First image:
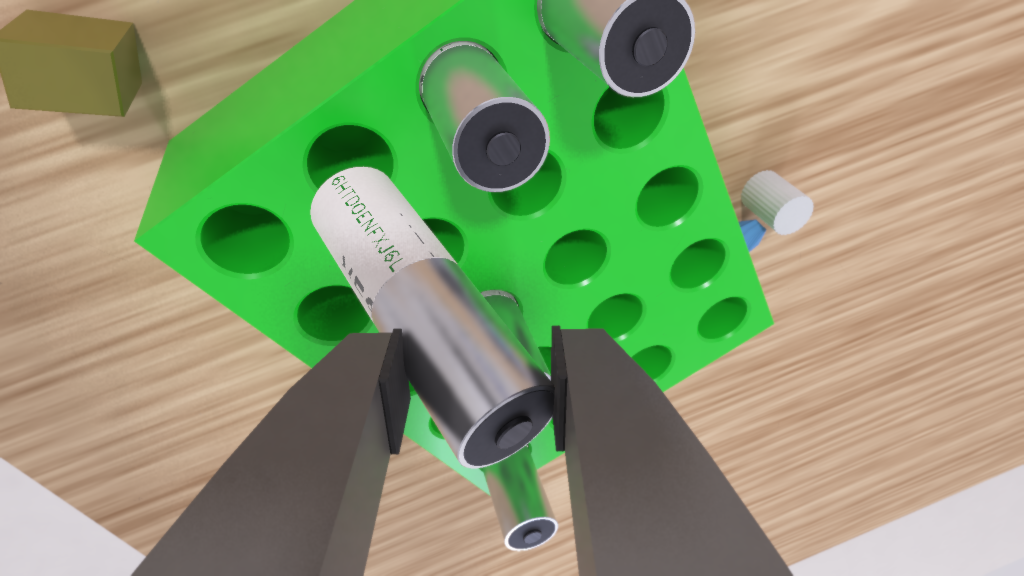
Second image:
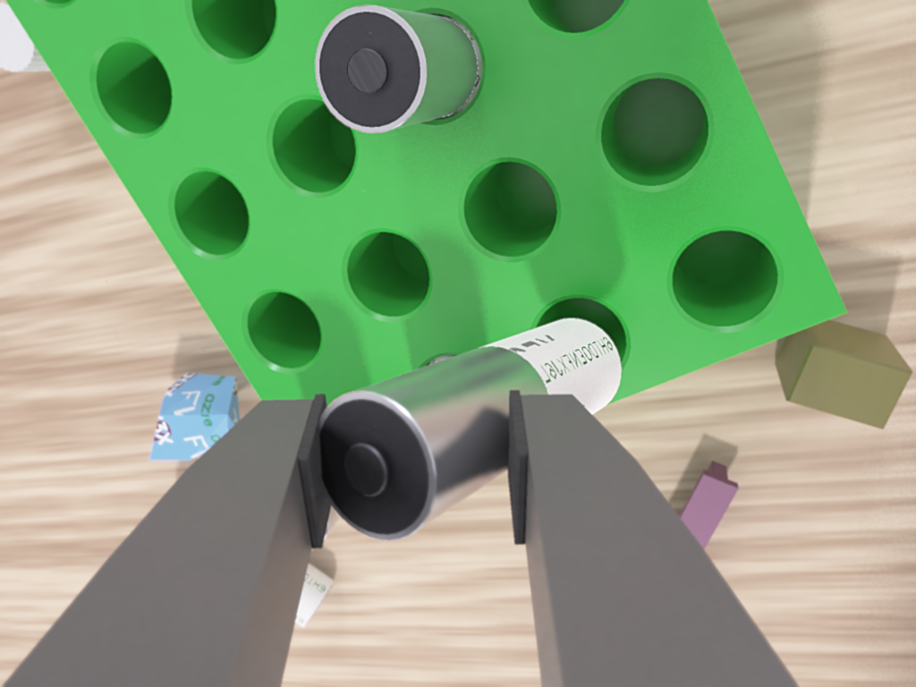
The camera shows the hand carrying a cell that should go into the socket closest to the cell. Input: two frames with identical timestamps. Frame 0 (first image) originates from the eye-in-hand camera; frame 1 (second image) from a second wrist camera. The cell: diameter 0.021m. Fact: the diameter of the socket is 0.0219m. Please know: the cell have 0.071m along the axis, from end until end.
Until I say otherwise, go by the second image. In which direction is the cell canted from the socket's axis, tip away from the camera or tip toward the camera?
Away
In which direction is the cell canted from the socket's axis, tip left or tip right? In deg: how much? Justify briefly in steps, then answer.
Tip at (574, 366)
50 mm back along its center line: (449, 428)
If it were straight, that would be at (531, 490)
The difference has a component of 98.4 px left
At about 6.45 px/mm, that's 98.4 / 6.45 = 15.3 mm
Its tail end leans asin(15.3 / 50) = 18° that way, so its tip points right
Final answer: Right, 18°
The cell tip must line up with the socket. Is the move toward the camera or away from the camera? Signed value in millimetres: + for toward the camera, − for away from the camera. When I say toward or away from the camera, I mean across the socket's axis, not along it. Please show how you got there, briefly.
The second image: tip at (574, 366), socket at (578, 343)
The first image: tip at (353, 204), socket at (351, 167)
Let g be the gap along the axis, d the offset away from the second image's camera, and s the offset to the right in the second image
s ≈ 0.8 mm
In the second image it looks 5.0 mm out along the axis: 0.37 g + 0.93 d - 0.01 s = 5.0
In the first image it looks 8.7 mm out along the axis: 0.44 g - 0.87 d - 0.23 s = 8.7
Solving: g = 17.3 mm, d = -1.5 mm
Final answer: -1.5
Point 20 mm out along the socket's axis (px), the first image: (358, 205)
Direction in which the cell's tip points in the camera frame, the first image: [-0.54, -0.63, 0.56]
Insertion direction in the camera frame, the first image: [-0.29, -0.60, 0.75]
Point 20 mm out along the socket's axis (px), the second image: (567, 376)
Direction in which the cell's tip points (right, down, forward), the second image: [0.52, -0.17, 0.84]
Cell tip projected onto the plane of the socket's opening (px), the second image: (584, 338)
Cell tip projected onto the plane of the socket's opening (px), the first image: (347, 172)
